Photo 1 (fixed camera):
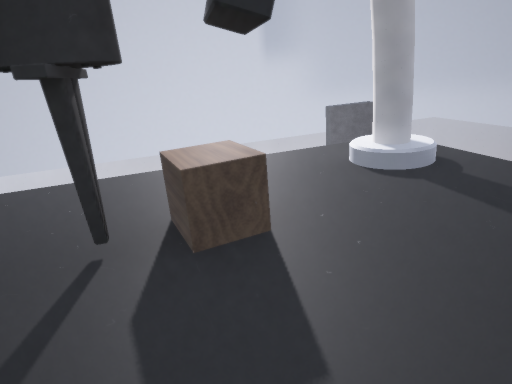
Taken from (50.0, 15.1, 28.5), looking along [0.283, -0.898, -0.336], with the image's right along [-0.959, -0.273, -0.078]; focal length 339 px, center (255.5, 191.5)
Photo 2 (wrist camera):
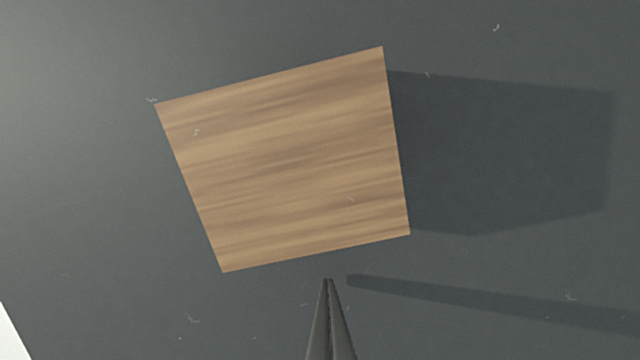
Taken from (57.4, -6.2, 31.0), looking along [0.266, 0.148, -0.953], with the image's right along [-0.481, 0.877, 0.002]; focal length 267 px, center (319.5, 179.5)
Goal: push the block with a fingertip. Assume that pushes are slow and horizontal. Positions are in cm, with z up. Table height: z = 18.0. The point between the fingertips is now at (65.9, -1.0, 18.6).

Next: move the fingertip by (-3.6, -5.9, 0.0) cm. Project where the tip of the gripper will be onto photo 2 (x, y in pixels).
(258, 181)

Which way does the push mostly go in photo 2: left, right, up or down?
up

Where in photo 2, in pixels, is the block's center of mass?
(298, 154)

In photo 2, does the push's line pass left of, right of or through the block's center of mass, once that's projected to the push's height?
Left of it

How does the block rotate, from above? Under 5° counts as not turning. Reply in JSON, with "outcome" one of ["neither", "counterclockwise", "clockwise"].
{"outcome": "clockwise"}

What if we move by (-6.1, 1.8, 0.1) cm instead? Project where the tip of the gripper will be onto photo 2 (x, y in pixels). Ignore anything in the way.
(419, 210)
